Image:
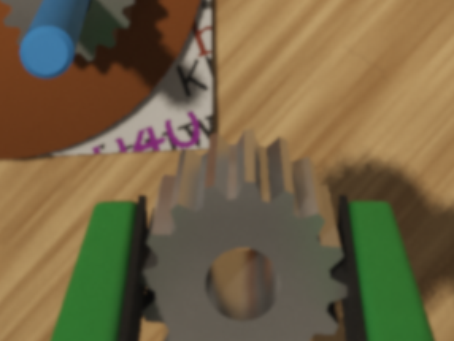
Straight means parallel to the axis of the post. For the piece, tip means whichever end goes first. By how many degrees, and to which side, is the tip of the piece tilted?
5° to the right

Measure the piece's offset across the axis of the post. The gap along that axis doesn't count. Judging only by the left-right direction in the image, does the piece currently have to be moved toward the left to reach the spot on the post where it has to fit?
Yes

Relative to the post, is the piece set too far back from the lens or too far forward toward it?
Too far back from the lens, 19.3 mm.

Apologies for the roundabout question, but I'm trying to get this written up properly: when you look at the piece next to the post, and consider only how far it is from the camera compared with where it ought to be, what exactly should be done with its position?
Move it closer to the camera

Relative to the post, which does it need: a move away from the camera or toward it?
toward
